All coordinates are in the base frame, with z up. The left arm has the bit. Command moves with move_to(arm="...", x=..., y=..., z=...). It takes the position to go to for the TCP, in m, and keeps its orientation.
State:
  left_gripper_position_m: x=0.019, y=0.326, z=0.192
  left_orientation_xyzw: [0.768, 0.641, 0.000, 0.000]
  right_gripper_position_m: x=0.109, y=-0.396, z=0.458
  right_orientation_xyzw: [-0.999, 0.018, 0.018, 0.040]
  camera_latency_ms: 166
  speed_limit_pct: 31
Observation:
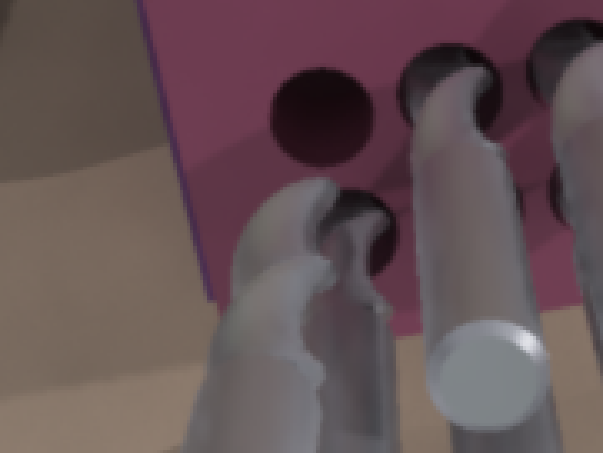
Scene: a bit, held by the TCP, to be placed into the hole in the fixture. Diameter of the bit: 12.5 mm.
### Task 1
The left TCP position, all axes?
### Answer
x=0.019, y=0.326, z=0.192
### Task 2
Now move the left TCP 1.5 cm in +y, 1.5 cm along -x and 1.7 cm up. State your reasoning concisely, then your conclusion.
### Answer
Now at x=0.019, y=0.326, z=0.192
Move by x=-0.015, y=0.015, z=0.017
x: 0.019 - 0.015 = 0.004
y: 0.326 + 0.015 = 0.341
z: 0.192 + 0.017 = 0.209
Final answer: move_to(arm="left", x=0.004, y=0.341, z=0.209)
